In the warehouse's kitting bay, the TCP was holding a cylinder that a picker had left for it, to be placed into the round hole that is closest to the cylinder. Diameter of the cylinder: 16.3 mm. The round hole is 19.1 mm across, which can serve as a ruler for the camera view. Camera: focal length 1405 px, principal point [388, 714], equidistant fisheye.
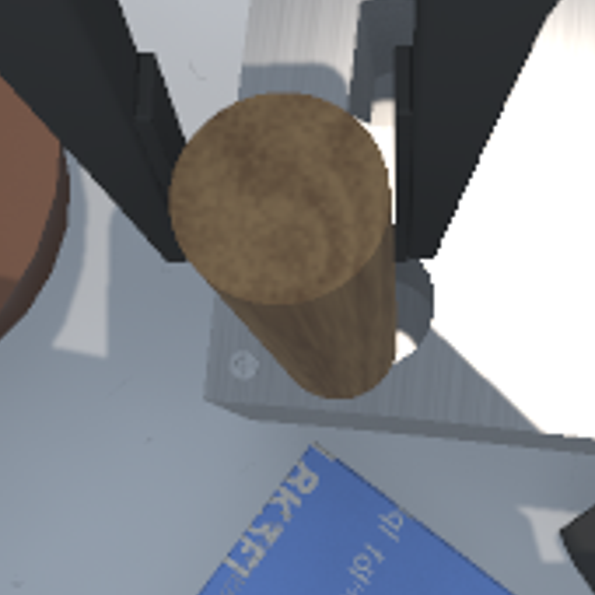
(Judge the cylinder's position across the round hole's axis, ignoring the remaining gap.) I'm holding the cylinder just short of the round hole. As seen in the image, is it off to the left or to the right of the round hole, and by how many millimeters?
To the left, 3.6 mm

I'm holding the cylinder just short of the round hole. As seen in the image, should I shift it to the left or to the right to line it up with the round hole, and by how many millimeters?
To the right, 3.6 mm

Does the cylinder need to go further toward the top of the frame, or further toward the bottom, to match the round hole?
Further toward the top

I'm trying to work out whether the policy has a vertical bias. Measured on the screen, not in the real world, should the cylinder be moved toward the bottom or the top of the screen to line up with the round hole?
Top

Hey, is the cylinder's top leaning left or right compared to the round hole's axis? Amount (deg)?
right, 2.3°

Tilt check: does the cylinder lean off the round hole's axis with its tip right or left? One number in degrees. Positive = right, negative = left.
-2.3

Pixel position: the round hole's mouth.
[369, 301]

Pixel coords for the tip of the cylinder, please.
[338, 341]

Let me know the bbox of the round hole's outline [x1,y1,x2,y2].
[302, 237, 435, 367]

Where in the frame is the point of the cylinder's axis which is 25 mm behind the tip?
[328, 316]

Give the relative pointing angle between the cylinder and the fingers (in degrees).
8.4°

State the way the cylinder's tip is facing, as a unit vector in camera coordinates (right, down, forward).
[0.01, -0.15, 0.99]

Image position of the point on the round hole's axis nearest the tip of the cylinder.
[364, 291]

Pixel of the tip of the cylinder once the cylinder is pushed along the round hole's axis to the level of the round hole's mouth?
[344, 349]
